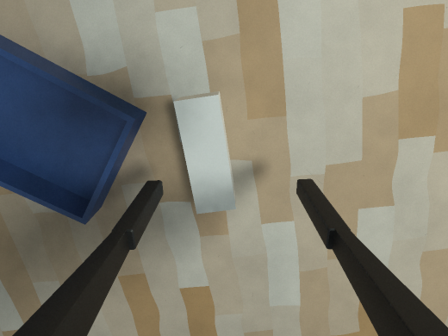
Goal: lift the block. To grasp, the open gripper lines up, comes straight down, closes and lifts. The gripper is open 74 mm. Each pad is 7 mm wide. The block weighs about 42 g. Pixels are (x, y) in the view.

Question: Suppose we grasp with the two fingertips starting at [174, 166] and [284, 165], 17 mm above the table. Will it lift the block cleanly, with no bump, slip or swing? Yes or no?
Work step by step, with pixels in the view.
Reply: Way in: clear.
The fingers overlap it by 4 mm from their tips.
Width at the pads: 29 mm
Once gripped, the pads press on it about 10° from head-on.
Weight: about 42 g
Center of mass: [208, 152], 7 mm horizontally from the middle of where it's gripped
The pads can hold that.
Answer: Yes
